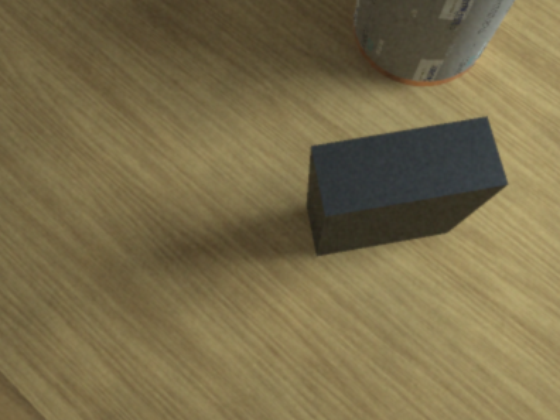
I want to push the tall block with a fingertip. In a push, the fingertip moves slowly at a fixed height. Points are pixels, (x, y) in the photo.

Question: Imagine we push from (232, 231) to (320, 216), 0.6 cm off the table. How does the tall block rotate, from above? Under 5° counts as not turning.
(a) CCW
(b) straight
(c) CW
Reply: b
